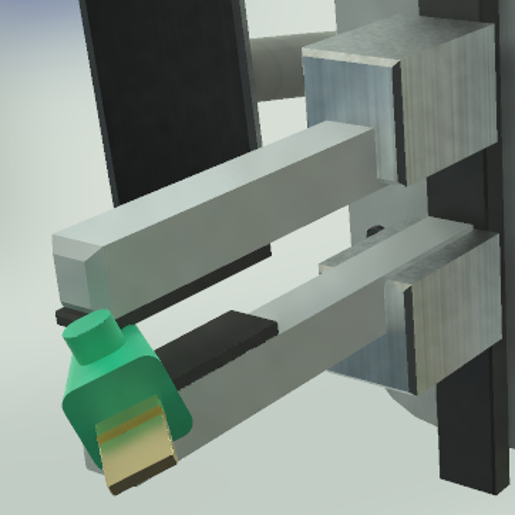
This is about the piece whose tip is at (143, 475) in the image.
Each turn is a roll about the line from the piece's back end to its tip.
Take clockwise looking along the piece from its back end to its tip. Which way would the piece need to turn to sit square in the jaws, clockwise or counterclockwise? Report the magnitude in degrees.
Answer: Counterclockwise, 20°

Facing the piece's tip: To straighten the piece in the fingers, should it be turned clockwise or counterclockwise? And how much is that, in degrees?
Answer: Clockwise, 20°

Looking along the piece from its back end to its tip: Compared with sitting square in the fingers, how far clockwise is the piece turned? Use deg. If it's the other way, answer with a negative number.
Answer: 20

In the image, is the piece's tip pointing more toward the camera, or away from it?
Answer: Toward
